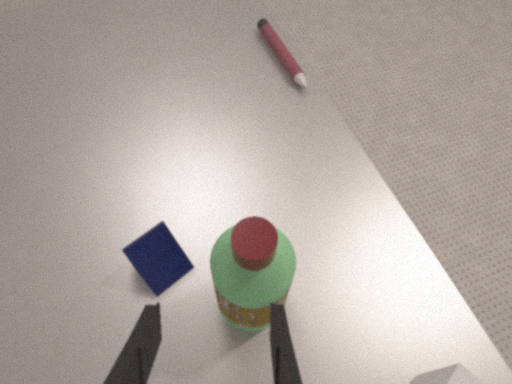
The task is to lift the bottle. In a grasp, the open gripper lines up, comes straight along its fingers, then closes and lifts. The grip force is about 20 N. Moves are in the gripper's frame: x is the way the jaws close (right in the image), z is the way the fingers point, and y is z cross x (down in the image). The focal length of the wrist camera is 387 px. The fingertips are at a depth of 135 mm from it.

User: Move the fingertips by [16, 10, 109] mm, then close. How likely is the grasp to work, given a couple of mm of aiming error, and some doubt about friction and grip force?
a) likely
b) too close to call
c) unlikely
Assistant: a

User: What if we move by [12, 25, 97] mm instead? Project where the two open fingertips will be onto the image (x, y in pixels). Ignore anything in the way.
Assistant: [217, 267] and [279, 267]

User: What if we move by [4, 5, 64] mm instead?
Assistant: [197, 259] and [271, 259]
